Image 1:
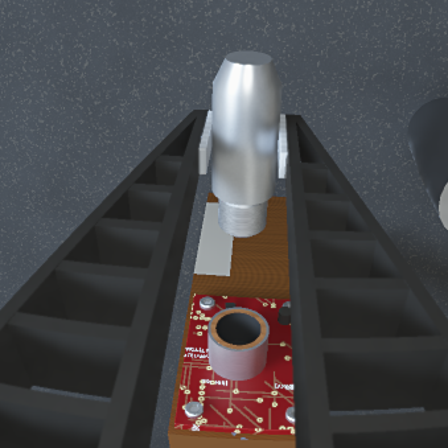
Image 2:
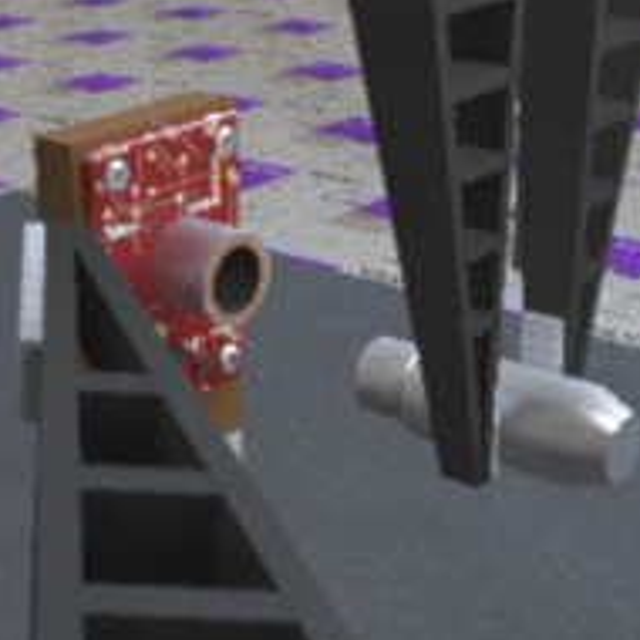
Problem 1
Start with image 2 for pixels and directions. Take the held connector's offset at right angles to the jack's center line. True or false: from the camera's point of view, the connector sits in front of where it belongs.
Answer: False
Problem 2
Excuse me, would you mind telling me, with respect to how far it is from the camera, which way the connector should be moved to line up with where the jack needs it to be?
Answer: Nearer the camera
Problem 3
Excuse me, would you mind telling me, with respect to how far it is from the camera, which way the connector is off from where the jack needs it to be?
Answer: Too far from the camera
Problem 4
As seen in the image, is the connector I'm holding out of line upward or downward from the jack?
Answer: downward
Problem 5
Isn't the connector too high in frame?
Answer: No
